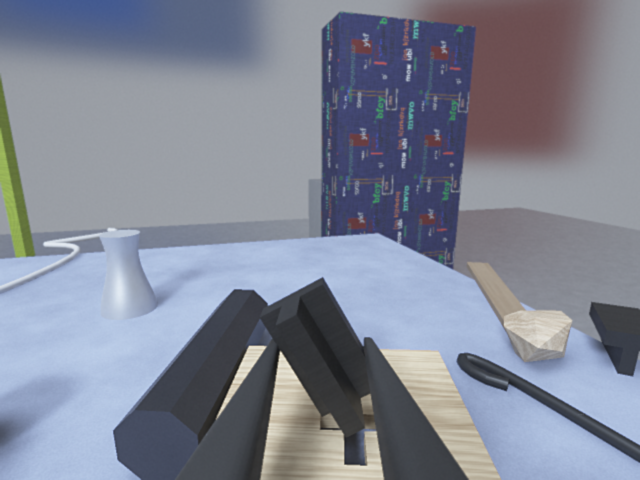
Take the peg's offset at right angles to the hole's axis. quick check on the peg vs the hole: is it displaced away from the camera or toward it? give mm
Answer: toward the camera, 0.7 mm
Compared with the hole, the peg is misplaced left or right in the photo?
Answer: Left
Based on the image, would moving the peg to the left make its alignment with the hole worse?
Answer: Yes
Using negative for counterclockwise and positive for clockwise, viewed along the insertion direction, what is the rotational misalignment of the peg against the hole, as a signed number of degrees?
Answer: -2.4°
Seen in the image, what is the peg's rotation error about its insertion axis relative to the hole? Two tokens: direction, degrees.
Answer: anticlockwise 2.4
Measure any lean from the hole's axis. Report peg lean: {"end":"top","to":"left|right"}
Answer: {"end":"top","to":"left"}
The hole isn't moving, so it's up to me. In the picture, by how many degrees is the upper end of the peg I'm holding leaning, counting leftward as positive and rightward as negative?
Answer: 29.4°
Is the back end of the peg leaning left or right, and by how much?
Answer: Left, 29.4°
